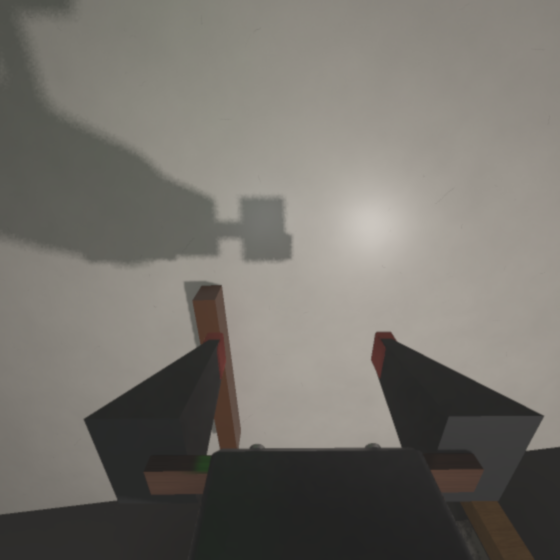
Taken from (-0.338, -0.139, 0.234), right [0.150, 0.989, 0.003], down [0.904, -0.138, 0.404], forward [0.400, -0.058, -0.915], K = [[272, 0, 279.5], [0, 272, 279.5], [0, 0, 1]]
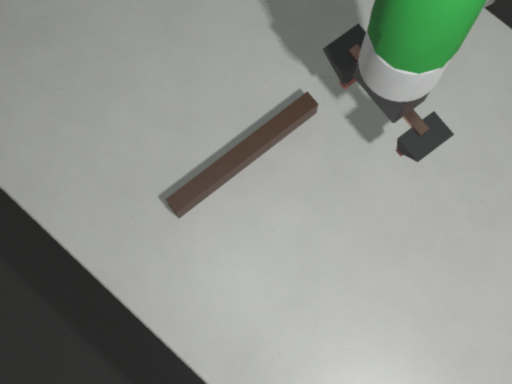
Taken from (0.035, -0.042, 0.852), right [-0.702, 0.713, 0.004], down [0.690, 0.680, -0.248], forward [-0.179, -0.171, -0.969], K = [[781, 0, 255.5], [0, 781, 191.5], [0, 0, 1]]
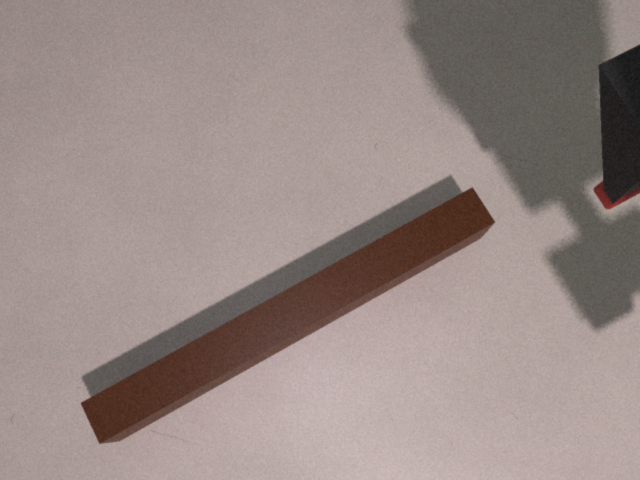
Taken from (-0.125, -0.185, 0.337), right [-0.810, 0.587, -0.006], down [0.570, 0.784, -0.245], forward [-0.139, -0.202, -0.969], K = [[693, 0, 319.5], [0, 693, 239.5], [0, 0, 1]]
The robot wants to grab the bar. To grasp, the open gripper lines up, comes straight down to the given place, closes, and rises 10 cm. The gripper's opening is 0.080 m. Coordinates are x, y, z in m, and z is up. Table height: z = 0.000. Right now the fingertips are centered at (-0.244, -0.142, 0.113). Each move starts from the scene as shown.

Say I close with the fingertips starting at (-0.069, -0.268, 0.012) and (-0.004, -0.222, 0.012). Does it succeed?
No

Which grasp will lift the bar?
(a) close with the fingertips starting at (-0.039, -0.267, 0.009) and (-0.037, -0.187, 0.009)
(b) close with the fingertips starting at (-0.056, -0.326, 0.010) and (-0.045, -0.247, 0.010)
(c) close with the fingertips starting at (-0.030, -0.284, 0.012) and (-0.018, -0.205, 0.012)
(a)

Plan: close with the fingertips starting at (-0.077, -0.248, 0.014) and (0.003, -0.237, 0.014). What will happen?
A finger hits the bar on the way in.

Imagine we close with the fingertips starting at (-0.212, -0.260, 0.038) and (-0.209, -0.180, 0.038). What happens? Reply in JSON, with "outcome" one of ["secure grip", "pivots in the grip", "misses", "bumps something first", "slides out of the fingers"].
{"outcome": "misses"}

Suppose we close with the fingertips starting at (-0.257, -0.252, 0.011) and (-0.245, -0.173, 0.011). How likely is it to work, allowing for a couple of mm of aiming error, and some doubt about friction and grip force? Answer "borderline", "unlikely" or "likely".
borderline

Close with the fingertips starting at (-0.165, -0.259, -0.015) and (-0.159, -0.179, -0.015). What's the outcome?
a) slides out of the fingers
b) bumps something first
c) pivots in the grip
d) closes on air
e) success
b
